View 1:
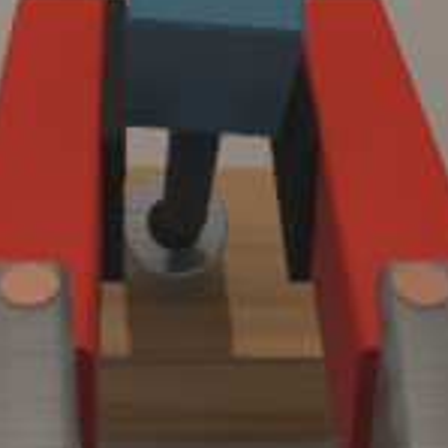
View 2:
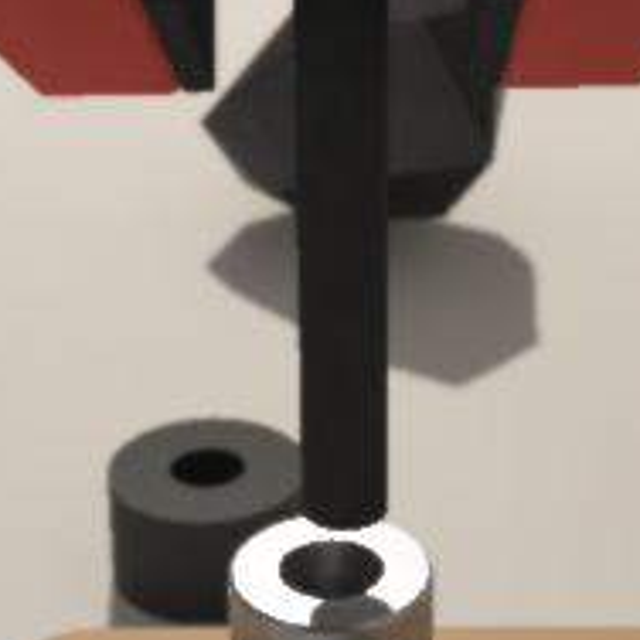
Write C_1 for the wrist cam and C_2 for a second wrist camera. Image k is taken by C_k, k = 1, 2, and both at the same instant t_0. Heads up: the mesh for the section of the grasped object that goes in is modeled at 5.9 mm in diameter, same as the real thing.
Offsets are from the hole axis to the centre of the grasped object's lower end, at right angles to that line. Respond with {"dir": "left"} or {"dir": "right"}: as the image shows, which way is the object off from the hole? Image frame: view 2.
{"dir": "right"}
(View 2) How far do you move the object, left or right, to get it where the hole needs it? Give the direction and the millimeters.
1.0 mm left
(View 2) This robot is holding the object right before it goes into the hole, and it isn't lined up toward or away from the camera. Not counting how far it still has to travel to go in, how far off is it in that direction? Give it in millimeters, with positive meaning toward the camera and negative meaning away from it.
+0.7 mm
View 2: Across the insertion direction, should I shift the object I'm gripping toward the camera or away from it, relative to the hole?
I should shift it away from the camera.
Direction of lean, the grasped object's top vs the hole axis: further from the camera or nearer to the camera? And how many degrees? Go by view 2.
0 deg
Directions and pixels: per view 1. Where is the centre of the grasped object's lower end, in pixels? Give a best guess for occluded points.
(184, 214)
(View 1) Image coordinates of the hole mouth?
(175, 222)
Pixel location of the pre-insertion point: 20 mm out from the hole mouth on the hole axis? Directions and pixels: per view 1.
(181, 169)
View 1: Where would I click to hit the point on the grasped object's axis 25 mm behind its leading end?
(193, 143)
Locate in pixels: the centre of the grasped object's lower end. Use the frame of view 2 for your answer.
(344, 508)
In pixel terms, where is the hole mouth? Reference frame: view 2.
(330, 568)
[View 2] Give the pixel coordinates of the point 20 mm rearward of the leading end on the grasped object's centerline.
(342, 239)
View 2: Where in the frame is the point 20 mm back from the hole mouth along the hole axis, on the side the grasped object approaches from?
(327, 307)
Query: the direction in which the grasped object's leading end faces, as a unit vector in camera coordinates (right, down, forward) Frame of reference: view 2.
[0.00, 0.94, 0.34]
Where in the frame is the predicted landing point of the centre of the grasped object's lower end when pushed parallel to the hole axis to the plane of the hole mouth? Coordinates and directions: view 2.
(345, 573)
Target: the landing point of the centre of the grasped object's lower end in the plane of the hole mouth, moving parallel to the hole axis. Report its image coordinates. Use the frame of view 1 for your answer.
(182, 227)
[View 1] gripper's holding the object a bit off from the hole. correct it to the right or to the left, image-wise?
to the left
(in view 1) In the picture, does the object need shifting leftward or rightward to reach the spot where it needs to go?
It needs shifting leftward.
